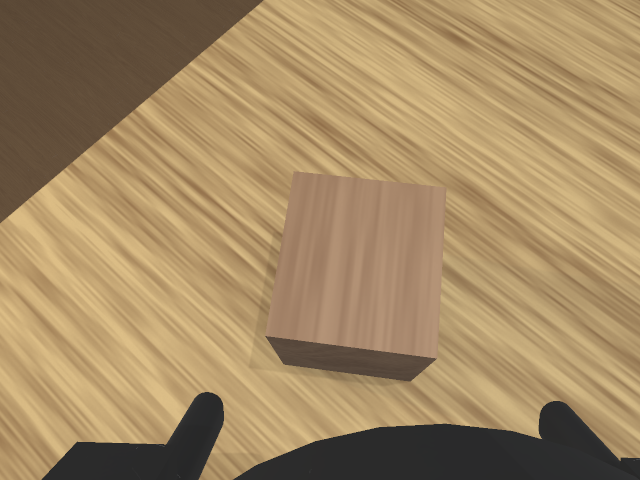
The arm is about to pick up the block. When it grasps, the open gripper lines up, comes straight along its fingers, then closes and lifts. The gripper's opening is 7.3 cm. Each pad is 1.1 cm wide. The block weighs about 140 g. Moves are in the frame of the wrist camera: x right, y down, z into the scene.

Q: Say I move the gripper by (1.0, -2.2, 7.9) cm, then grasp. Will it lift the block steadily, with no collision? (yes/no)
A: no

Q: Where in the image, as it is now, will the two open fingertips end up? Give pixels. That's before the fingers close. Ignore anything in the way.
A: (288, 287) and (476, 291)

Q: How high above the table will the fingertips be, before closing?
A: 4.3 cm

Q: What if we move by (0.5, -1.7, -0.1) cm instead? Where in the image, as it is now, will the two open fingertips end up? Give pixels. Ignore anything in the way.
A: (243, 341) and (558, 348)

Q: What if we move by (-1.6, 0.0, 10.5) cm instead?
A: (232, 332) and (399, 335)

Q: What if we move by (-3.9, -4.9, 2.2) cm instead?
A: (102, 210) and (362, 214)

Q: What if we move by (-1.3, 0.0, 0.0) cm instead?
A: (172, 410) and (481, 418)

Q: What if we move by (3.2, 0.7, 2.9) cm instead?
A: (353, 400) and (605, 406)

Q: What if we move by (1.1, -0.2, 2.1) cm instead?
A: (279, 378) and (544, 384)

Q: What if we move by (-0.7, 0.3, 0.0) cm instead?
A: (196, 423) and (506, 431)
